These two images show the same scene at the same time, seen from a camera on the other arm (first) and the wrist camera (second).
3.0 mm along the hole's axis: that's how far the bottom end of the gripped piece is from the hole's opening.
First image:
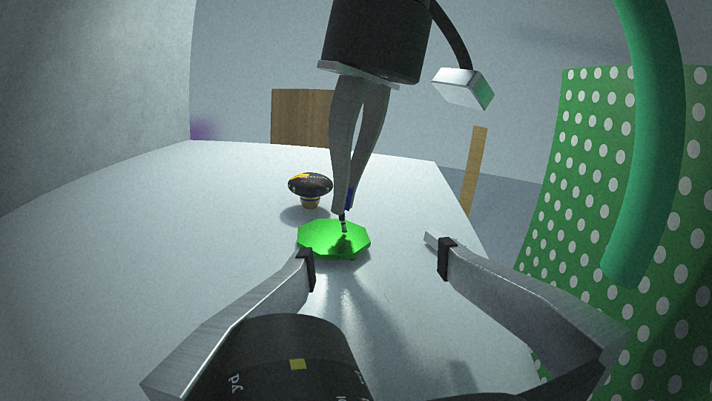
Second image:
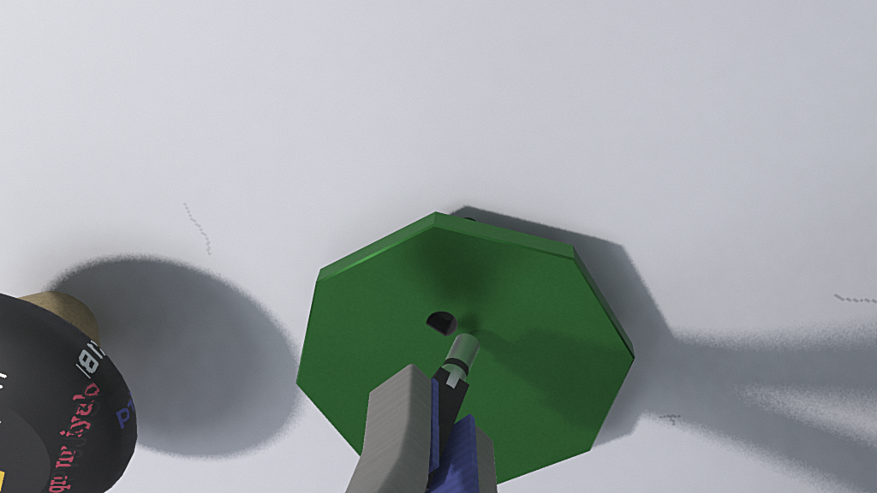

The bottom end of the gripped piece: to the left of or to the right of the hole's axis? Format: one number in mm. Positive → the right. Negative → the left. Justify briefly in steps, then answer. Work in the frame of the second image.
Leading end at [467, 342], hole at [441, 323]
Gap along the axis ≈ 3.0 mm
Pushed straight in, it lands at [468, 333]
Its miss has a component of 27.3 px to the right
Scale that way ≈ 4.76 px/mm
Offset = 27.3 / 4.76 = 5.7 mm
Final answer: 5.7

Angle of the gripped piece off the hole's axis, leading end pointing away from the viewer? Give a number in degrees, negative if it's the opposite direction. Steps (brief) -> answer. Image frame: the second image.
Leading end at [467, 342]
10 mm back along its center line: [452, 376]
If it were straight, that would be at [465, 374]
The difference has a component of 5.0 px away from the viewer
At about 3.87 px/mm, that's 5.0 / 3.87 = 1.3 mm
Its tail end leans asin(1.3 / 10) = 7° that way, so its leading end points toward the viewer
Final answer: -7

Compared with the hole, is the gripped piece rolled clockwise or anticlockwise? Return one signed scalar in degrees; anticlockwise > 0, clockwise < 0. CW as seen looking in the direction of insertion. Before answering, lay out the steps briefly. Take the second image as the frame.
Across its leading end, its midline runs from [456, 335] to [478, 349]
Matched to the hole, that would run from [458, 334] to [477, 350]
So it's rolled about 9° anticlockwise
Final answer: 9

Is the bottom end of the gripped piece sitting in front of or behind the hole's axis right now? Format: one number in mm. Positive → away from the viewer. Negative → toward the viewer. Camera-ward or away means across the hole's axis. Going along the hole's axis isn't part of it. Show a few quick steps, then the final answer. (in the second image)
The second image: leading end at [467, 342], hole at [441, 323]
The first image: leading end at [344, 231], hole at [344, 231]
Let g be the gap along the axis, d the offset away from the second image's camera, and s the offset to the right in the second image
s ≈ 5.7 mm
In the second image it looks 3.3 mm out along the axis: 0.6 g + 0.8 d - 0.02 s = 3.3
In the first image it looks -0.3 mm out along the axis: 0.88 g - 0.16 d - 0.46 s = -0.3
Solving: g = 3.0 mm, d = 2.0 mm
Final answer: 2.0

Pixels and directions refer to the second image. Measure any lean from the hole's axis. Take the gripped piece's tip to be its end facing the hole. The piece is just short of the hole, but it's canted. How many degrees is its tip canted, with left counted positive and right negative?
-15°

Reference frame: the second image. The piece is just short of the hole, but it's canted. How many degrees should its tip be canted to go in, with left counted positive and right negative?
+15°
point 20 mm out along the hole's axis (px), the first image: [345, 212]
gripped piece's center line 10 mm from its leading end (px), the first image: [342, 221]
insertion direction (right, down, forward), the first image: [-0.08, 0.92, 0.38]
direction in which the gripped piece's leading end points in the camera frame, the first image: [0.13, 0.98, 0.18]
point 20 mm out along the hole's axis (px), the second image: [435, 387]
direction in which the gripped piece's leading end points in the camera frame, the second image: [0.34, -0.59, 0.73]
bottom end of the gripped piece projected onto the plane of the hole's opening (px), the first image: [343, 234]

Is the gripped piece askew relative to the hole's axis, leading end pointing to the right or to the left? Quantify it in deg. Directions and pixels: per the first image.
12° right

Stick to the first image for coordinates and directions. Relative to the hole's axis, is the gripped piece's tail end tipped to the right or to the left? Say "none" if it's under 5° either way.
left
